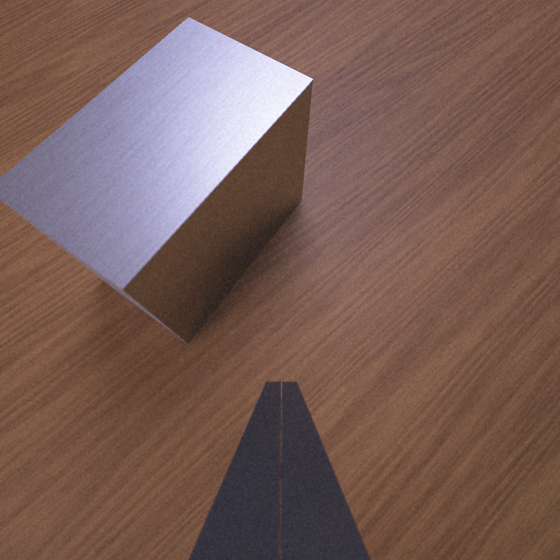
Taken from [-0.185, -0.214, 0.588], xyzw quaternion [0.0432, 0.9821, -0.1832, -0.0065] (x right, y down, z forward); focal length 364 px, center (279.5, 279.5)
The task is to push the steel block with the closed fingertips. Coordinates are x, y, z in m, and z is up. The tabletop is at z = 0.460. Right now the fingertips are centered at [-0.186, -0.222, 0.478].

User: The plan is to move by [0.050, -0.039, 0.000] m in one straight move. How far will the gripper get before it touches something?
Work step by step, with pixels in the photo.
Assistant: Path of the gripper's tip: [281, 389] to [116, 278]
Height above the table: 0.018 m to 0.018 m
After 0.033 m, a finger hits the steel block at [177, 321].
Answer: About 0.033 m
